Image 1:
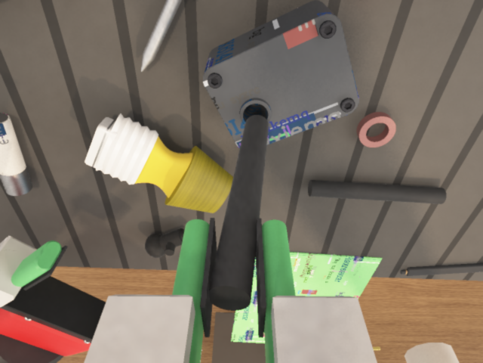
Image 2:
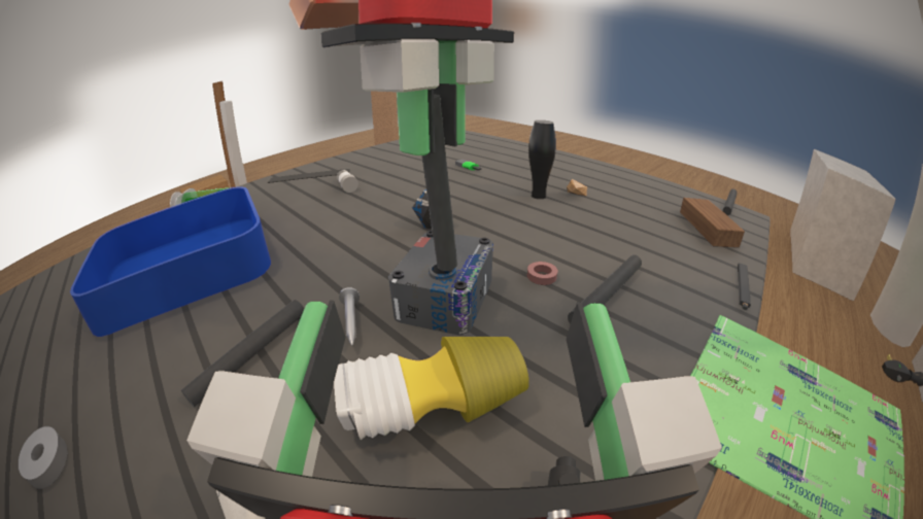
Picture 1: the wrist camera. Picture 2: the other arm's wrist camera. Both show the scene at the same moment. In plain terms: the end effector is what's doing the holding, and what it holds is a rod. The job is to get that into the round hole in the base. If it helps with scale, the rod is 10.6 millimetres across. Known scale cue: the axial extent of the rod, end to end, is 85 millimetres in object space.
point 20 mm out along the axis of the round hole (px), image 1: (256, 138)
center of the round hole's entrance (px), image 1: (255, 115)
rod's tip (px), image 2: (447, 264)
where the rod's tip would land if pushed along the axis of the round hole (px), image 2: (447, 270)

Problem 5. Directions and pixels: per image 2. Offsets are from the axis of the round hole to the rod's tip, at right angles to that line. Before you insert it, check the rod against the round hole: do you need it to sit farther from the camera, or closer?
Farther

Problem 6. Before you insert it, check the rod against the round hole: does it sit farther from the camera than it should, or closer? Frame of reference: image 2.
Closer
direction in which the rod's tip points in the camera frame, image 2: [0.08, 0.81, 0.58]

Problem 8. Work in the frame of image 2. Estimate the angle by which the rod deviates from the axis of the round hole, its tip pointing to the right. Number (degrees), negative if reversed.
5

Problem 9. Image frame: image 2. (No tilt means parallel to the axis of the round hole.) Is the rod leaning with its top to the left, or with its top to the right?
Top to the left
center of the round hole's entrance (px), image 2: (442, 268)
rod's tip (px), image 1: (256, 125)
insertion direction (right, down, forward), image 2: [0.01, 0.86, 0.52]
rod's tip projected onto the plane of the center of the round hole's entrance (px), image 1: (256, 121)
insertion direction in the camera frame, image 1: [0.01, -0.63, 0.78]
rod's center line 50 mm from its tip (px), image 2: (436, 174)
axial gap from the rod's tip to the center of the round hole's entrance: 3.5 mm

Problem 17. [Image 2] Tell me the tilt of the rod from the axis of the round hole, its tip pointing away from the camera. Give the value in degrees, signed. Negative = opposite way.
4
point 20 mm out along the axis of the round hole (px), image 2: (440, 234)

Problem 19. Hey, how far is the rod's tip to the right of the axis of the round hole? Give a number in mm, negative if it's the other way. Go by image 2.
2.8

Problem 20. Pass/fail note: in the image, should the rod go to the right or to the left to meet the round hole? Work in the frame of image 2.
To the left
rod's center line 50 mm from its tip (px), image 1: (244, 200)

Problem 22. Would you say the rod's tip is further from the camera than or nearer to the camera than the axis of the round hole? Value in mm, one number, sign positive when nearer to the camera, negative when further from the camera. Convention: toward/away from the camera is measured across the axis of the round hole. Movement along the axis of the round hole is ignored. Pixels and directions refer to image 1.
-3.3

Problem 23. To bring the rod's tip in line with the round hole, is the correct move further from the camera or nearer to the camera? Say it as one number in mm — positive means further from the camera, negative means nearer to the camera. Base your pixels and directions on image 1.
-3.3
